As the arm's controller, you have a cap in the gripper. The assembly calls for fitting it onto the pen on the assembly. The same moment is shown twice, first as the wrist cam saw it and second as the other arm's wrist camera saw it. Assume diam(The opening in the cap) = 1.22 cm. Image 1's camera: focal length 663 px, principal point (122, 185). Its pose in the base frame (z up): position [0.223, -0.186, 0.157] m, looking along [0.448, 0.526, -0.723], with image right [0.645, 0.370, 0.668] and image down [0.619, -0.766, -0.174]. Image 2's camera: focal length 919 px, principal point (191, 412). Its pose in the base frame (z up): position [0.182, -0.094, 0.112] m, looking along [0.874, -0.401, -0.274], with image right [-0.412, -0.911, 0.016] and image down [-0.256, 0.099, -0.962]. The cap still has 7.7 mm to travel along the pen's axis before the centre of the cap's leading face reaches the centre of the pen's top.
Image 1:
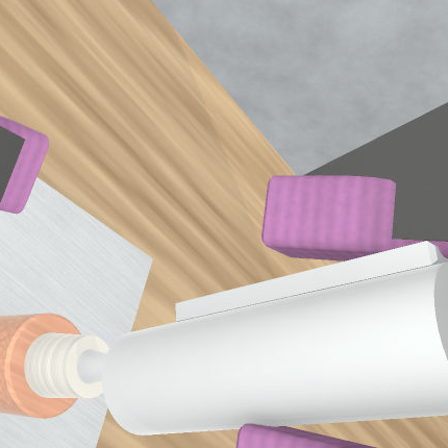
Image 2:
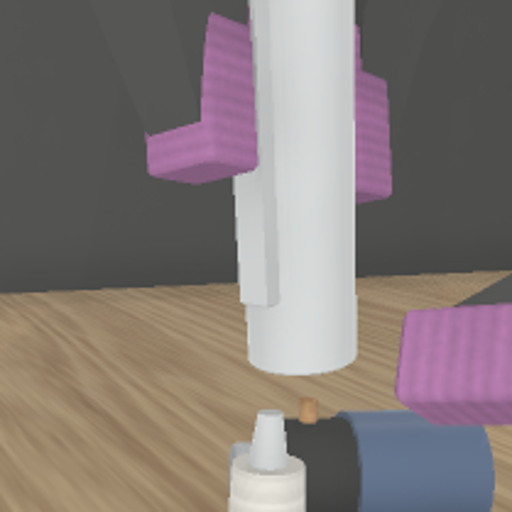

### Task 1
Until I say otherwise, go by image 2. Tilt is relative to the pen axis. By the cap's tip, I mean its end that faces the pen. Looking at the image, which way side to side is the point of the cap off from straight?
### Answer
Right
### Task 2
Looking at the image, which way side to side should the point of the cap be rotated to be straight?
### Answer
Left
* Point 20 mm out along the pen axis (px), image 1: (220, 371)
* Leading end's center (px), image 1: (138, 382)
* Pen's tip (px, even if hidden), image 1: (120, 367)
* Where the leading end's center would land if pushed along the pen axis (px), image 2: (299, 414)
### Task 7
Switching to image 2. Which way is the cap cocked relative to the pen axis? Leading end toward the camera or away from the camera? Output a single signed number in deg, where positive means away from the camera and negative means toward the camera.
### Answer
6
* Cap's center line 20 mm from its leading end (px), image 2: (297, 205)
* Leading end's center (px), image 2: (302, 358)
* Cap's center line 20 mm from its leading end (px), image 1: (251, 366)
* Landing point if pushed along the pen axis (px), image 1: (103, 380)
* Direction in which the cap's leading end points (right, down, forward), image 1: [-0.67, 0.30, 0.68]
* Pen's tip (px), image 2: (270, 412)
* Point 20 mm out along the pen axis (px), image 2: (276, 263)
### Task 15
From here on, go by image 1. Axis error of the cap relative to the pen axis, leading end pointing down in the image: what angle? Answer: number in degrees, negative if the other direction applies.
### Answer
8
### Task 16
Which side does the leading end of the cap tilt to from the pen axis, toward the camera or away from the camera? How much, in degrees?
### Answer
0°
